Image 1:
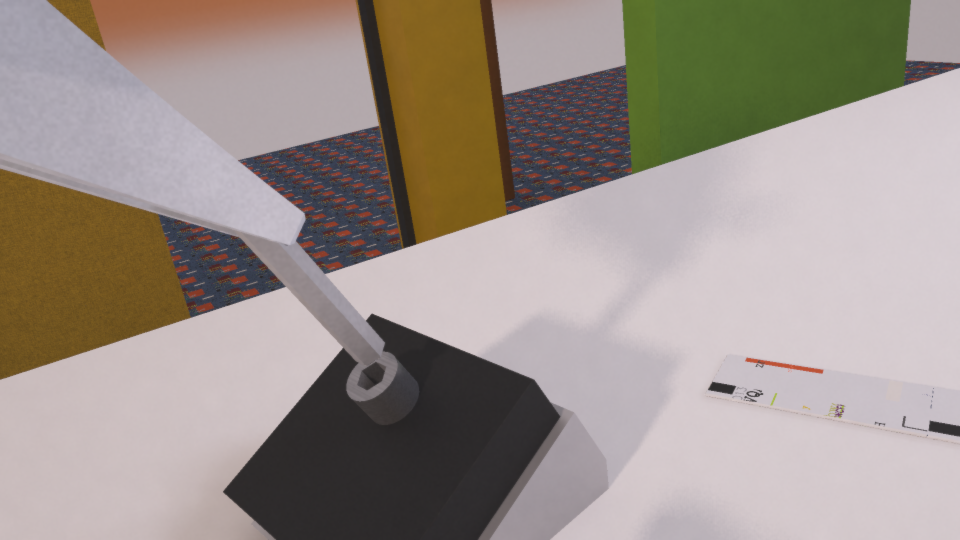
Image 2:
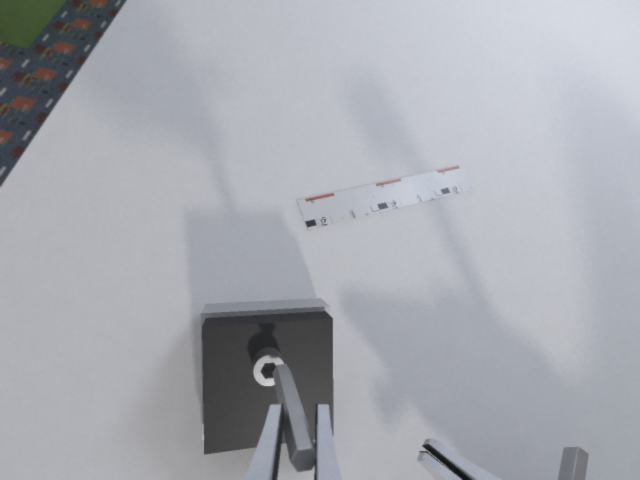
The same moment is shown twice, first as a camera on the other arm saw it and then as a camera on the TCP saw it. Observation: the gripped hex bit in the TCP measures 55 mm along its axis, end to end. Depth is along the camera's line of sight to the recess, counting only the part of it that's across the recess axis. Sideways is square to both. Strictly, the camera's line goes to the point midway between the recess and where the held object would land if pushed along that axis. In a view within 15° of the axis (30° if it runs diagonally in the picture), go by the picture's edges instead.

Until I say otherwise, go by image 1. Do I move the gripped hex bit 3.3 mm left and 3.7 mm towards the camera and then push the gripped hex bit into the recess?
No. That move goes the wrong way. Shift the gripped hex bit 3.3 mm left and 3.7 mm away from the camera. Then push it straight in.
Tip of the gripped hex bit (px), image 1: x=371, y=353
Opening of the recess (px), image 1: x=371, y=375
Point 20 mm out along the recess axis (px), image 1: x=321, y=322
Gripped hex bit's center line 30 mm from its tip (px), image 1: x=289, y=262
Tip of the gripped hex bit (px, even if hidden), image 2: x=281, y=371
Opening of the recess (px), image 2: x=269, y=370
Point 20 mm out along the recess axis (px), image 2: x=273, y=392
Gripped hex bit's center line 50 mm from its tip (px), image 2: x=301, y=447
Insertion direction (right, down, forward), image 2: [-0.22, -0.03, 0.98]
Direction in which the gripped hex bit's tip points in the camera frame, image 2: [-0.22, -0.03, 0.98]
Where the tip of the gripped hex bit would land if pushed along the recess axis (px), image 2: x=279, y=364
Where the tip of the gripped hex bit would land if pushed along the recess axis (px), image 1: x=389, y=373

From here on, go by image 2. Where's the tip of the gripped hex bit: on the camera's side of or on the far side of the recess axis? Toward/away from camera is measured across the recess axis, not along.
Camera's side

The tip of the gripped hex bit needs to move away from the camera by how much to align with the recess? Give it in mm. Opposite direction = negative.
1.5

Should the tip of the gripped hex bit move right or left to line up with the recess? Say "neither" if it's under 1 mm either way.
Left

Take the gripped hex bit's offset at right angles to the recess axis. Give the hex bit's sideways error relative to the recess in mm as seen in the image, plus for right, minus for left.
+4.8 mm
